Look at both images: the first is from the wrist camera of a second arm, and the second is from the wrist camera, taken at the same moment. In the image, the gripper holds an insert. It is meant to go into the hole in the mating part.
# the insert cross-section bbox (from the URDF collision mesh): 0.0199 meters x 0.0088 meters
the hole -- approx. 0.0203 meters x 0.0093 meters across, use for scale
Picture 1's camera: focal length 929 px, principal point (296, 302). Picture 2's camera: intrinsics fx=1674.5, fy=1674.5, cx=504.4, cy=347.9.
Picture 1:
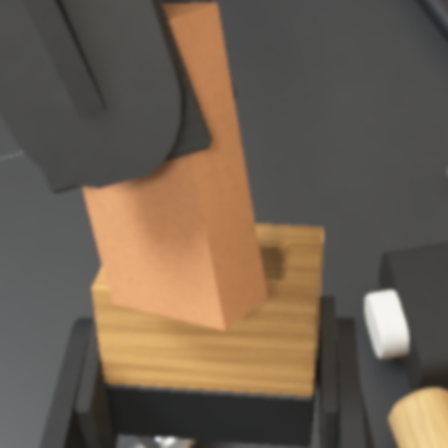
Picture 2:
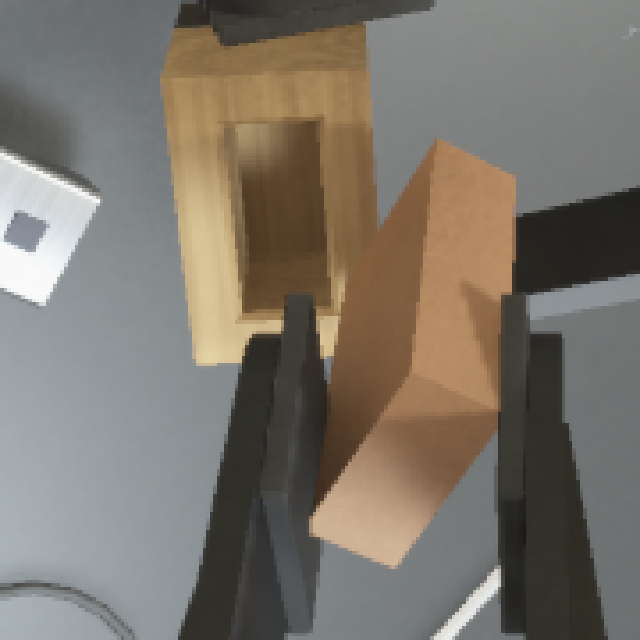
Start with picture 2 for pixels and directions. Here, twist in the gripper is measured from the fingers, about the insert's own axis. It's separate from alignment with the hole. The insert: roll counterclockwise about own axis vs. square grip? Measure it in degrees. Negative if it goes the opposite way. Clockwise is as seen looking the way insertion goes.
-31
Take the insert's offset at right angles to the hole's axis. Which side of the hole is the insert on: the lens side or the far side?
the far side
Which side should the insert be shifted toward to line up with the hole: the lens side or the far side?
the lens side
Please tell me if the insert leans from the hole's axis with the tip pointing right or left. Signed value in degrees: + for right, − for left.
7
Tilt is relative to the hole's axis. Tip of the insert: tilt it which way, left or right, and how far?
7° to the left
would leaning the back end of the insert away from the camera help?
no
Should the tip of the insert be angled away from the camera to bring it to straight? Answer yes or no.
yes
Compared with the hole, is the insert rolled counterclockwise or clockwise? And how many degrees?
Clockwise, 31°
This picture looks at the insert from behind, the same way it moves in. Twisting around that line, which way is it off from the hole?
Clockwise.
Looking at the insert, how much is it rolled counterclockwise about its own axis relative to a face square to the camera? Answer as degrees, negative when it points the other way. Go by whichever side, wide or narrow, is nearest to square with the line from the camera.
-23
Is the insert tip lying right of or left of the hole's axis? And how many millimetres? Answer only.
Right, 14.9 mm
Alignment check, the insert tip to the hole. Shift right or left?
Left
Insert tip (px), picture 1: (188, 301)
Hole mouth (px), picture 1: (214, 256)
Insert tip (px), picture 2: (428, 231)
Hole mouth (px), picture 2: (278, 222)
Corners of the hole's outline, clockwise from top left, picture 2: (222, 128), (317, 123), (332, 310), (242, 315)
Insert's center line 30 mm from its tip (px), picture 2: (408, 422)
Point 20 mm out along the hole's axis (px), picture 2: (273, 309)
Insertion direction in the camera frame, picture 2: [-0.10, -0.46, 0.88]
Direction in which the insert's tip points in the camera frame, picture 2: [0.02, -0.60, 0.80]
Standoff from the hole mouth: 2.2 mm
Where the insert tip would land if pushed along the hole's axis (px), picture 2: (427, 222)
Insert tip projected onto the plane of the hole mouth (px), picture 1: (189, 315)
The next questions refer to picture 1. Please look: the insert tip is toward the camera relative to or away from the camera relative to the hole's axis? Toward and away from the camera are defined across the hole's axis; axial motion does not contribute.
Toward
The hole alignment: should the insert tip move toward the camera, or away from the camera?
Away
